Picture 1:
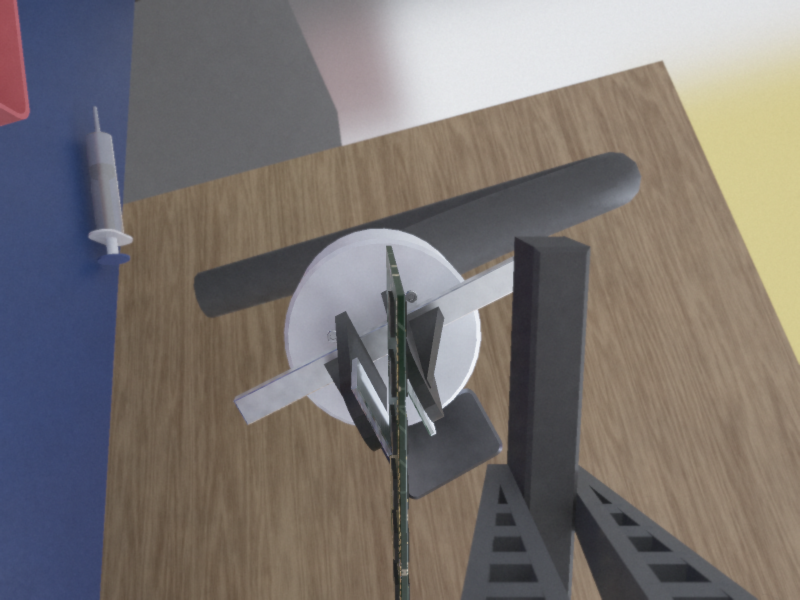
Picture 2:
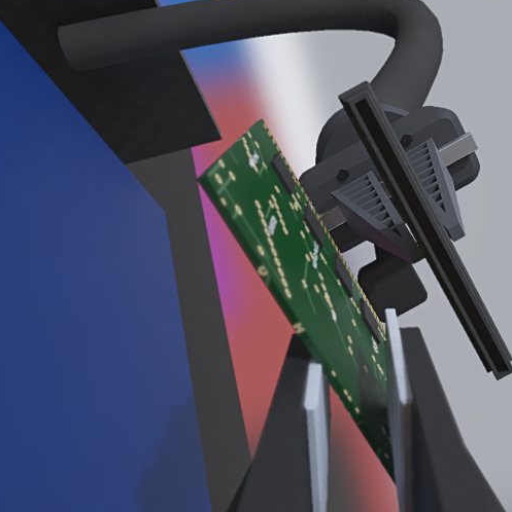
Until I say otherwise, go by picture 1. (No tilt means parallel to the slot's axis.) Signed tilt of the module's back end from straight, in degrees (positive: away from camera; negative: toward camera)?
-3°
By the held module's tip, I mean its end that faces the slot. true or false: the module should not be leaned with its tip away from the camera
true
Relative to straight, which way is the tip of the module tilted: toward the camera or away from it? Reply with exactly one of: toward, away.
away
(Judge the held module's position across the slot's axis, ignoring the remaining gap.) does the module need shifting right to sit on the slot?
yes
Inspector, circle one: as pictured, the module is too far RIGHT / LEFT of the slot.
Left
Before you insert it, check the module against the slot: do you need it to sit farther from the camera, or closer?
Closer
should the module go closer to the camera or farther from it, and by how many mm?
closer to the camera, 2 mm
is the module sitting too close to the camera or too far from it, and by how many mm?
too far from the camera, 2 mm
